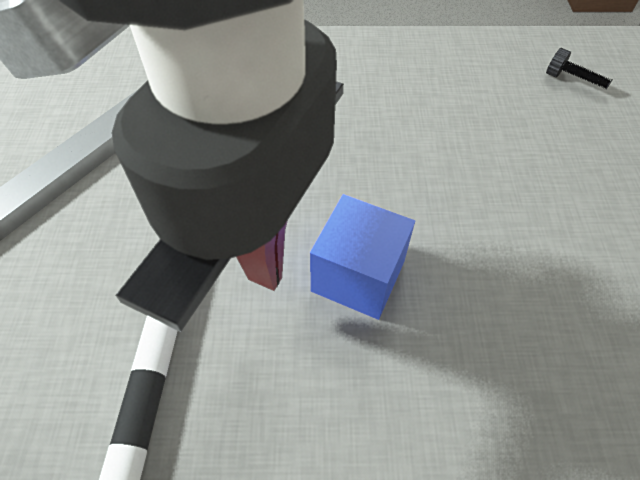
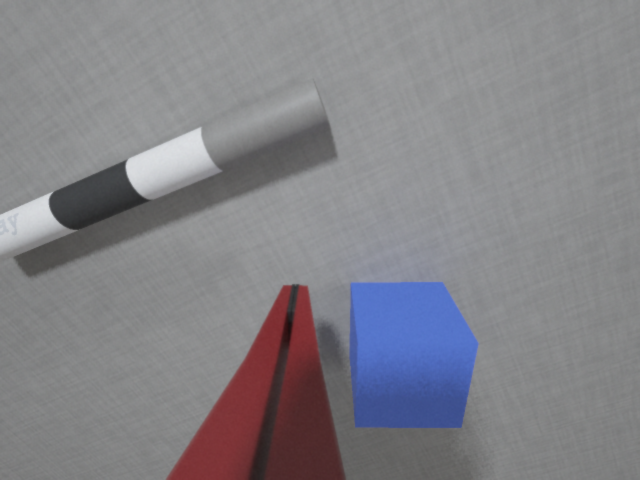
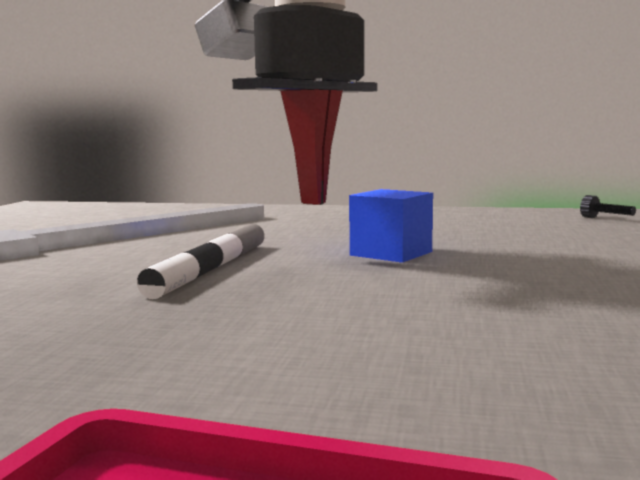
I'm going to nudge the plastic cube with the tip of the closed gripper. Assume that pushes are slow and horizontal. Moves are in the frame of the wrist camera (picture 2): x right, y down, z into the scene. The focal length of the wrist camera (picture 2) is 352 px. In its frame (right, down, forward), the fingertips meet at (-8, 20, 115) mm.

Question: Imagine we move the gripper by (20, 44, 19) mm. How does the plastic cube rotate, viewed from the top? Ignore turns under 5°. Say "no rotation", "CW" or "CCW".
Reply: CCW

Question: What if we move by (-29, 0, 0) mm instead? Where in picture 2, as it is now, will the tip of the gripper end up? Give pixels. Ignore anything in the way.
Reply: (208, 301)

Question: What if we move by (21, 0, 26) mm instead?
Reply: (353, 290)
